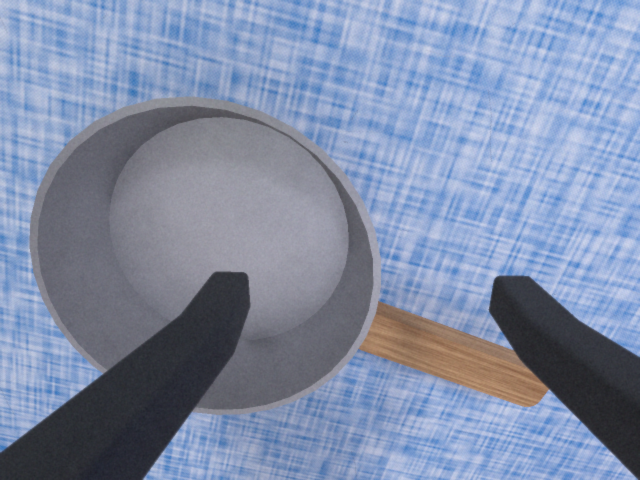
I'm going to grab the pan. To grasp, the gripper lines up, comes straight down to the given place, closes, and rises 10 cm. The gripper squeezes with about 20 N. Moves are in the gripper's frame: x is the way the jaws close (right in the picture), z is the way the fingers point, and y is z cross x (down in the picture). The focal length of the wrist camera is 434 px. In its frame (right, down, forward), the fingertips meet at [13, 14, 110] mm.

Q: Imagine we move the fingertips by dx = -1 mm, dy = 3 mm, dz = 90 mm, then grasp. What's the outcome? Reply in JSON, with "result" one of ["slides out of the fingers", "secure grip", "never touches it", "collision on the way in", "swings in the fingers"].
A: {"result": "swings in the fingers"}

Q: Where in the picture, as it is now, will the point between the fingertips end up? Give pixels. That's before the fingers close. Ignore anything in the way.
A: [352, 200]

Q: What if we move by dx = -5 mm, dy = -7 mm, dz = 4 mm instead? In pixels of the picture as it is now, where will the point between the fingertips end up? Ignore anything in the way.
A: [349, 260]

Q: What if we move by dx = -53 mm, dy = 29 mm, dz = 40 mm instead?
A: [213, 306]

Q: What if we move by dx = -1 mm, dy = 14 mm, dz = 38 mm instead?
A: [357, 274]

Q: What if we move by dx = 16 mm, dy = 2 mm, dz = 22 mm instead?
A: [417, 263]

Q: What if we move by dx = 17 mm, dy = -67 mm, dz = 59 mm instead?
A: [419, 18]

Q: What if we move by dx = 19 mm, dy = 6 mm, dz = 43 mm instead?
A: [414, 247]

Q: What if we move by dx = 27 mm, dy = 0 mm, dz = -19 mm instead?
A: [504, 340]
